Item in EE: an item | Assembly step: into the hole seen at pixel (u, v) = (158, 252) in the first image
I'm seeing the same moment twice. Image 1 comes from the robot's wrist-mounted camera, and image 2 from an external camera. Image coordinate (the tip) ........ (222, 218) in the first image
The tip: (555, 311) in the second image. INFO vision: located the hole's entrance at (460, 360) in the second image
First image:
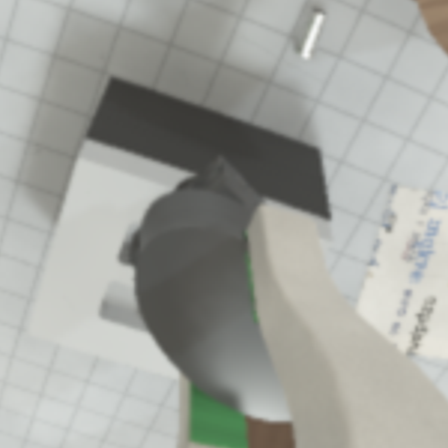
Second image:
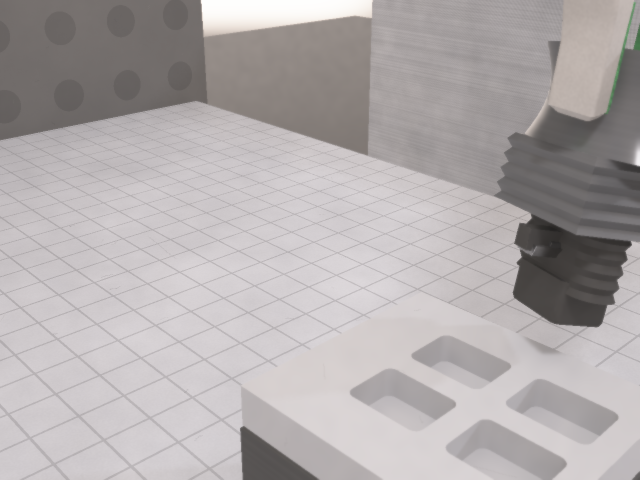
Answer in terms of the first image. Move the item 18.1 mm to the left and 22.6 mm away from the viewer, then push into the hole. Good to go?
Not yet. Tilt the item's rear end 3° to the left and 14° away from the viewer, pivoting on its tip. Turn it 28° anticlockwise, as seen from its rear end. Then make that move, and push it straight in.

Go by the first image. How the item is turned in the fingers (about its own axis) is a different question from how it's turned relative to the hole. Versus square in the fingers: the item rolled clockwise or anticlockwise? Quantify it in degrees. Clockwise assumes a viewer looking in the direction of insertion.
28° clockwise

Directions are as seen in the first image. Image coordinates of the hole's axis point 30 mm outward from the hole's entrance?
(148, 311)

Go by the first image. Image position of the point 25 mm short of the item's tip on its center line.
(227, 248)

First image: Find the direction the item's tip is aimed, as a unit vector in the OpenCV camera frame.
[-0.01, -0.38, 0.93]

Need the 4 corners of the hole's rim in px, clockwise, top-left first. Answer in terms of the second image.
(407, 356), (445, 333), (515, 365), (477, 391)

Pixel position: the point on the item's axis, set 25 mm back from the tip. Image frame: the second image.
(577, 226)

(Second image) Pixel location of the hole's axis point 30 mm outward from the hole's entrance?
(469, 263)

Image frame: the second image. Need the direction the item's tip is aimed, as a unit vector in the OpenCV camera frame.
[-0.18, 0.95, 0.24]

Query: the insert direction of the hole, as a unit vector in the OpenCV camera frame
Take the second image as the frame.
[0.00, 0.91, 0.41]

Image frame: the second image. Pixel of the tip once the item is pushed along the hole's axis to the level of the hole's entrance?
(550, 343)

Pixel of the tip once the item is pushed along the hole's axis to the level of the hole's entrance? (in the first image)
(223, 199)
